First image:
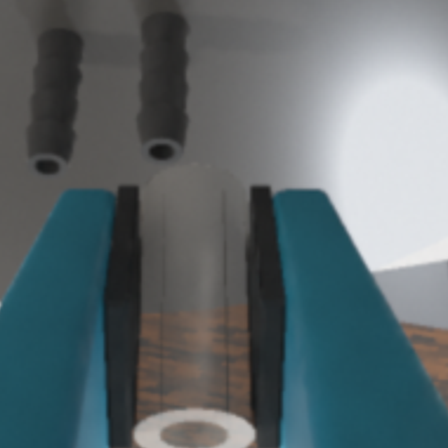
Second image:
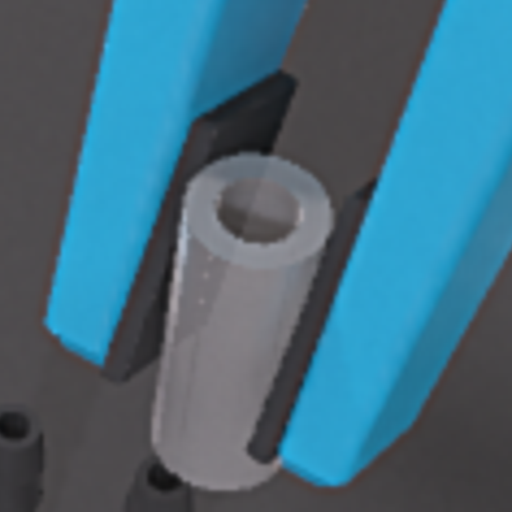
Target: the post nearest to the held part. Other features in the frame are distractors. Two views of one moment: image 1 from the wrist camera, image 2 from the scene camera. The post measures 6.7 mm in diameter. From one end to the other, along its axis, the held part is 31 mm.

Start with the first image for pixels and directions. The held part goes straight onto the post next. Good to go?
No. Move the held part 4.0 mm left and 1.6 mm away from the camera. Then push it straight on.
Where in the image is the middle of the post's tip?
(161, 152)
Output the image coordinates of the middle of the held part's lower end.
(194, 194)
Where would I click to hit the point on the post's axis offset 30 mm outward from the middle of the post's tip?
(157, 366)
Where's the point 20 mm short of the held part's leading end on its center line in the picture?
(194, 341)
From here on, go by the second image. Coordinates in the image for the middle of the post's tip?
(164, 476)
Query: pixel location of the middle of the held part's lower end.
(219, 436)
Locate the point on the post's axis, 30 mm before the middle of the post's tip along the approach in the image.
(196, 269)
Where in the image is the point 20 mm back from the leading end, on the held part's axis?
(243, 297)
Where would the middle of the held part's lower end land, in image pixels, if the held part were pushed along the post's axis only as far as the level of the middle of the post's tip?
(210, 486)
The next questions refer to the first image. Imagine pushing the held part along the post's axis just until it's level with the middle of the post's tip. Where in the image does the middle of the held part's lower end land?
(194, 144)
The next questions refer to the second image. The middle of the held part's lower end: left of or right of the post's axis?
right
